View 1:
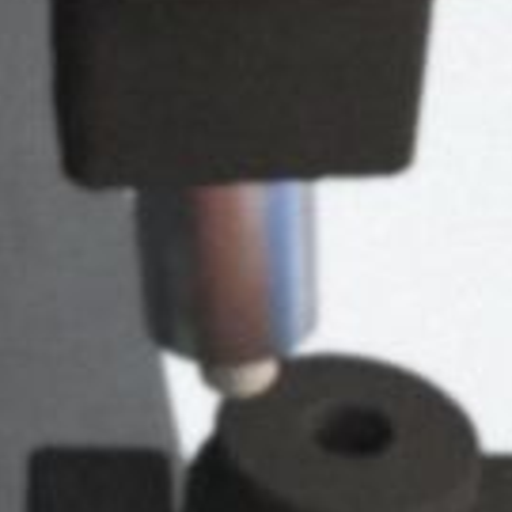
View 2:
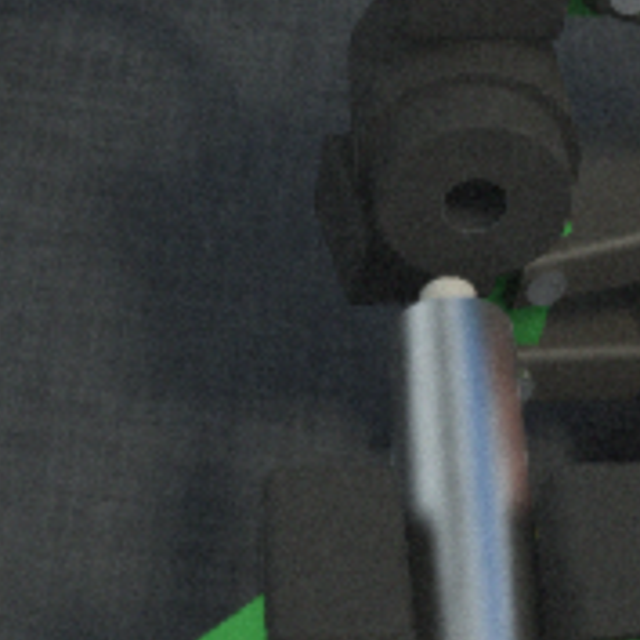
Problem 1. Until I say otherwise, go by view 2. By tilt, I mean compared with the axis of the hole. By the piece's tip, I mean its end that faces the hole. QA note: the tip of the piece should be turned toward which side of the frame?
Left
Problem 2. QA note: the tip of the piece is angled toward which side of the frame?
Right
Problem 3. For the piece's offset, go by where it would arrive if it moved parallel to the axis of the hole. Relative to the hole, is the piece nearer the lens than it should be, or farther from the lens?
Farther
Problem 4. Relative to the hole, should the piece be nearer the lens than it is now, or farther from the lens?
Nearer
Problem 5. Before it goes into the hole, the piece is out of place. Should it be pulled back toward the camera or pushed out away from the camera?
Pulled back
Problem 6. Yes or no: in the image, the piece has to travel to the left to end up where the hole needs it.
No
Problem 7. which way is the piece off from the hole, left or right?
left
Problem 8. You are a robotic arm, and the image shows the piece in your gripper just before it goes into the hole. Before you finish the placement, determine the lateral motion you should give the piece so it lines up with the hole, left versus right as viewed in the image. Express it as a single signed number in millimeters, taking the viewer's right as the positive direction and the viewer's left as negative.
+3.5 mm
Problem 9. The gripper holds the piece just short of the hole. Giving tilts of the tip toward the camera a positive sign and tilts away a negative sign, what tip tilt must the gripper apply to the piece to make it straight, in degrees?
-8.0°
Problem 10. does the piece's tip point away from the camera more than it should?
no
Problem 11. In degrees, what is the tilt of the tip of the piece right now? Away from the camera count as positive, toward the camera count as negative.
-8.0°
